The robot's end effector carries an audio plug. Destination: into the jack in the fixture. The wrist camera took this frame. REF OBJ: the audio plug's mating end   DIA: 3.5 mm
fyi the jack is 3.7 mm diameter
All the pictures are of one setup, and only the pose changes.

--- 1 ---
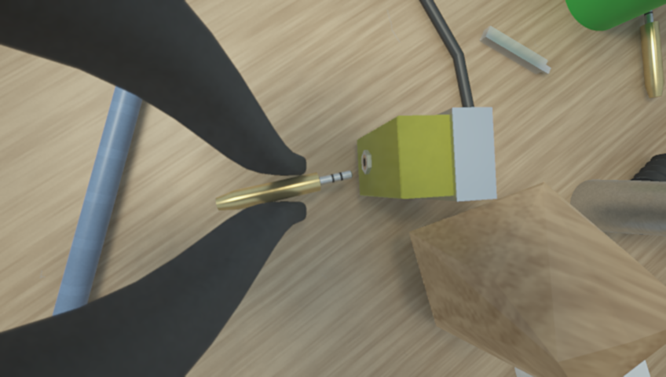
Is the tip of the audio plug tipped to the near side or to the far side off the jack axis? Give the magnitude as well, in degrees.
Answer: 0.6° to the far side
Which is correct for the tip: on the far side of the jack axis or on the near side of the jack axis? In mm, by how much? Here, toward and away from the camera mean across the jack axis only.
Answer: 3.7 mm to the far side
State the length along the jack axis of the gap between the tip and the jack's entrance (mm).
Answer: 4.6

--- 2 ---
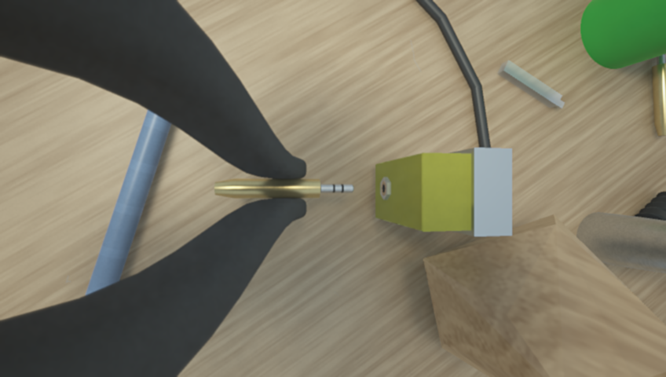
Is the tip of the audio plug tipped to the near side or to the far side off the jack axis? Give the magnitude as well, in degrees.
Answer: 0.0°
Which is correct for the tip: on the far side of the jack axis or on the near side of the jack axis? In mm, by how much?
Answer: 0.0 mm
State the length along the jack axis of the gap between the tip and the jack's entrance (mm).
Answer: 13.0
